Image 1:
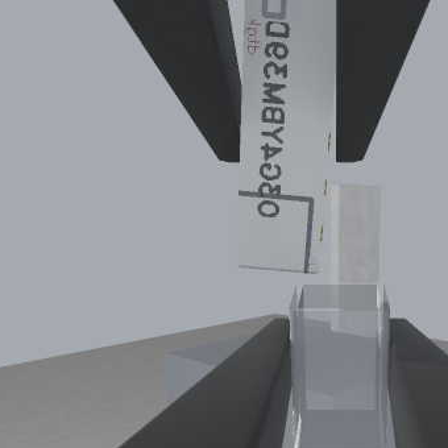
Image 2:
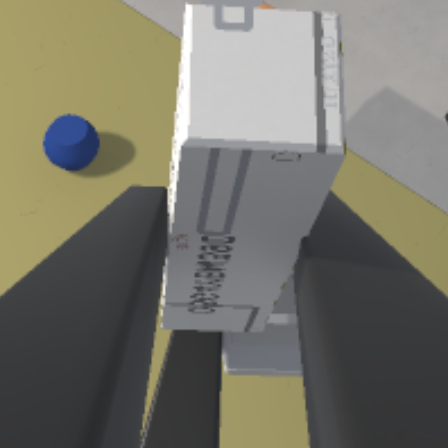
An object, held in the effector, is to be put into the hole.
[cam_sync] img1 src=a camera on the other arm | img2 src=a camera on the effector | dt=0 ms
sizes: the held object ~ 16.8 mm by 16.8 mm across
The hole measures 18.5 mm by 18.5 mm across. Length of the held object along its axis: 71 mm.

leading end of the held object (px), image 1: (281, 261)
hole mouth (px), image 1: (339, 295)
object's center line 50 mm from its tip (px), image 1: (296, 2)
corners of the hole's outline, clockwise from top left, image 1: (303, 284), (377, 284), (381, 308), (297, 308)
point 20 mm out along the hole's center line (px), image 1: (339, 210)
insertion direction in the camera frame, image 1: [0.00, 0.94, 0.34]
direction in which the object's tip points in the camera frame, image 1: [-0.10, 0.94, 0.34]
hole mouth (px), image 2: (284, 264)
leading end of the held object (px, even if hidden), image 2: (212, 283)
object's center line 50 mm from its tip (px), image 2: (243, 159)
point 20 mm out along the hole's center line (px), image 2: (290, 224)
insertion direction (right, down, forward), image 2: [0.00, 0.41, 0.91]
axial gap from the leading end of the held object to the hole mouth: 10.1 mm
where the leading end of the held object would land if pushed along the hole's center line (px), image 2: (213, 300)
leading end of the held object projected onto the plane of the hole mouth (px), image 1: (282, 305)
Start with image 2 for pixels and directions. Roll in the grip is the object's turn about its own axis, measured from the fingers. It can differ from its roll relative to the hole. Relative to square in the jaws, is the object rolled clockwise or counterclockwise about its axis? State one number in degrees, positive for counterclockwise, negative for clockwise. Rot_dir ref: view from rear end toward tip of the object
0.0
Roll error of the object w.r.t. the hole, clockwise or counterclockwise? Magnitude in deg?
counterclockwise, 1.1 deg
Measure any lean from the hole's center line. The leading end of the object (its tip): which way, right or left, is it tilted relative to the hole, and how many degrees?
Left, 5.5°
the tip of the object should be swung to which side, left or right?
right
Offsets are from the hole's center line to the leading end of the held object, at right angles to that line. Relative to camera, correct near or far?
Far
